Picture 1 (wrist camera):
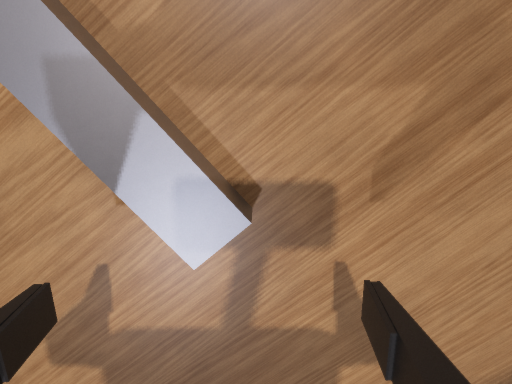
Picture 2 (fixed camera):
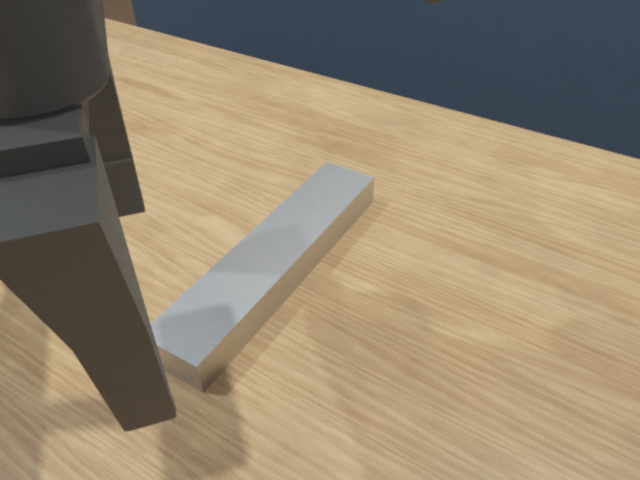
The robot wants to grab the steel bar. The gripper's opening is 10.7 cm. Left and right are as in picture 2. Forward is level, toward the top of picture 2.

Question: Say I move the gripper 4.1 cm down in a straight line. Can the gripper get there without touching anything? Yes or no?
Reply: Yes
